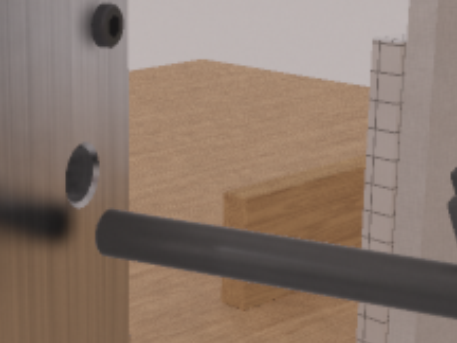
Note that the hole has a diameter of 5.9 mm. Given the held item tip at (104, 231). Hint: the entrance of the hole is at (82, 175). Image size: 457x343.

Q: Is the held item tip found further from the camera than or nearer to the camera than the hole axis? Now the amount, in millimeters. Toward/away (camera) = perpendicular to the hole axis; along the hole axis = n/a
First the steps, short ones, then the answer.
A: Tip at (104, 231), hole at (82, 175)
Gap along the axis ≈ 2.4 mm
Pushed straight in, it lands at (84, 228)
Its miss has a component of 9.9 px further from the camera
Scale that way ≈ 4.77 px/mm
Offset = 9.9 / 4.77 = 2.1 mm
Final answer: further, 2.1 mm
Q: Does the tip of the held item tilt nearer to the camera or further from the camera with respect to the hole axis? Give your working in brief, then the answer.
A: If it were straight, the held item would be seen about 62° from end-on
It's seen about 64° from end-on
Its tail end leans 64 - 62 = 2° further from the camera, so its tip points nearer to the camera
Final answer: nearer
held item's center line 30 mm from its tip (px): (396, 281)
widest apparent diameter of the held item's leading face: 39 px
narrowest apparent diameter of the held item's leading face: 17 px
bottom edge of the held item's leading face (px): (101, 251)
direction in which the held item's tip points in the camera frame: [-0.87, -0.13, 0.48]
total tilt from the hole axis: 3 deg
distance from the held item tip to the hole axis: 5.8 mm
